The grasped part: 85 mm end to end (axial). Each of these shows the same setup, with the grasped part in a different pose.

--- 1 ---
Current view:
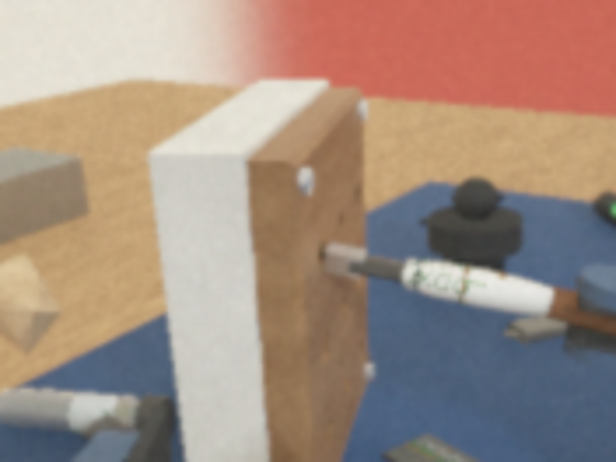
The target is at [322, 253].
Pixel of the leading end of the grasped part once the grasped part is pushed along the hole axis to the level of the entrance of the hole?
[324, 256]

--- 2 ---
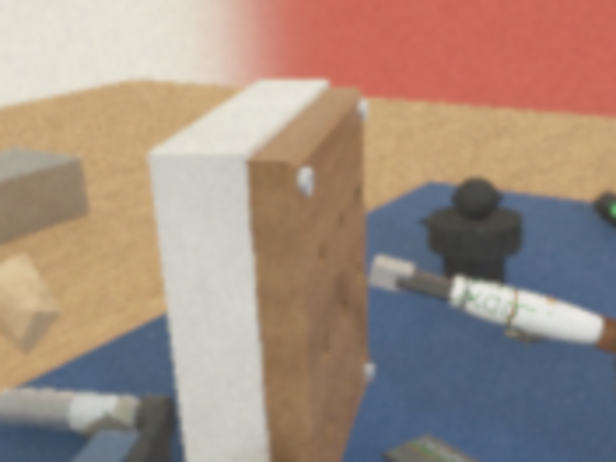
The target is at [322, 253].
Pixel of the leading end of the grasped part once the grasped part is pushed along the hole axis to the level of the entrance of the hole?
[319, 267]

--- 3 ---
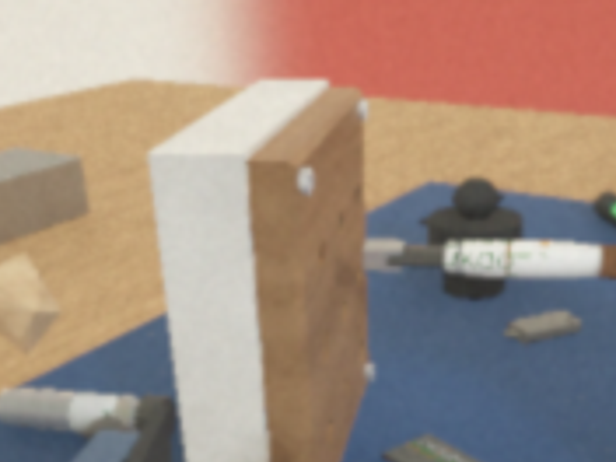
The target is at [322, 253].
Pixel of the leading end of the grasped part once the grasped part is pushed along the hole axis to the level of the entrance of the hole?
[322, 253]

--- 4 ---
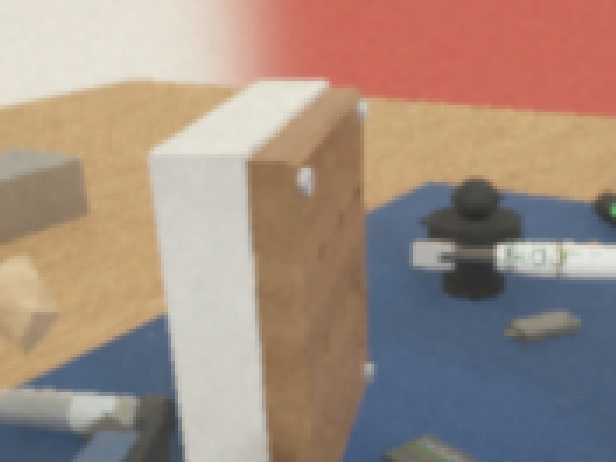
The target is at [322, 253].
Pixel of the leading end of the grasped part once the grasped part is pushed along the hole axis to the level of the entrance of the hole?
[323, 250]

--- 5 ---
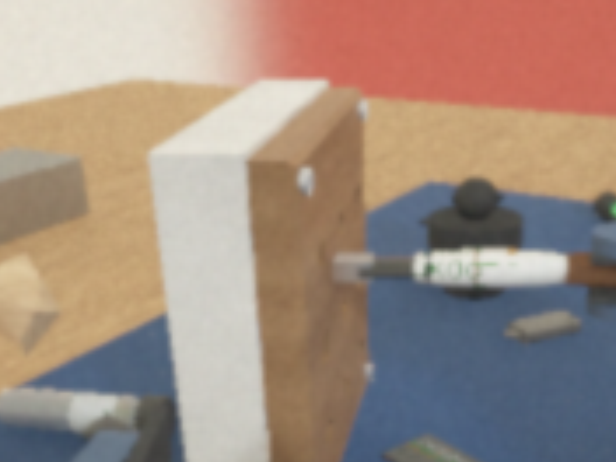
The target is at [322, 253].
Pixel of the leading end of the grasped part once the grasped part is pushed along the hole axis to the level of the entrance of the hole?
[323, 267]

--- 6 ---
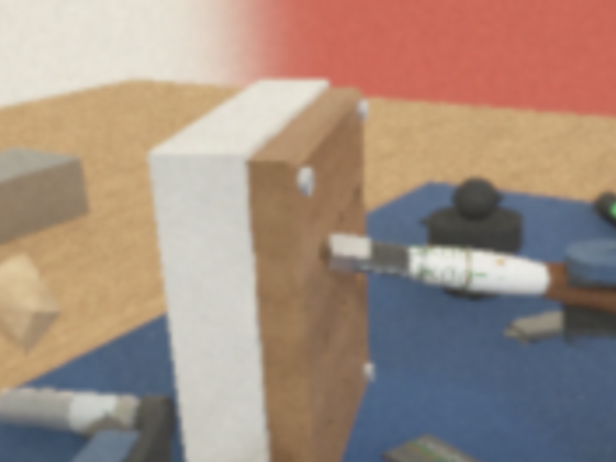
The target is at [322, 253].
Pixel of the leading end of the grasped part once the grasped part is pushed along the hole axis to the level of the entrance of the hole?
[323, 251]

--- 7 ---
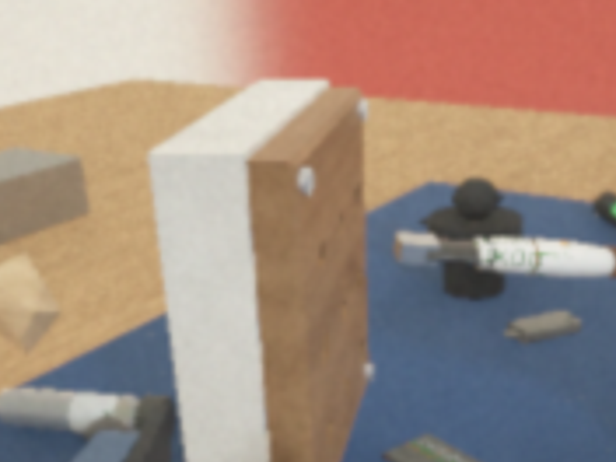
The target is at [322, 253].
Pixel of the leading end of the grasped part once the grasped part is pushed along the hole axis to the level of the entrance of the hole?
[324, 245]

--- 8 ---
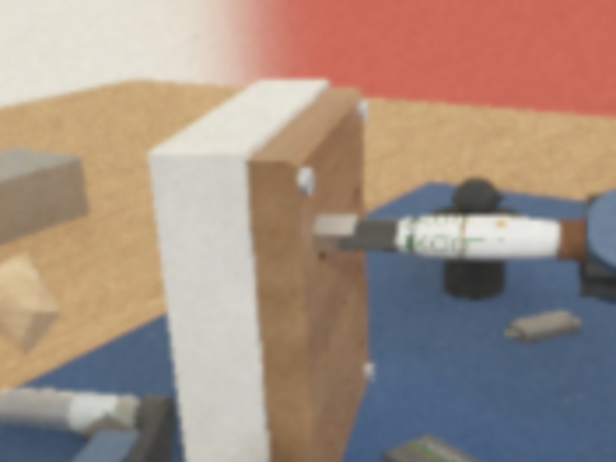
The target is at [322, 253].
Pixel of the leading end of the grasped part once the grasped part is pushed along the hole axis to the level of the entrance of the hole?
[315, 233]
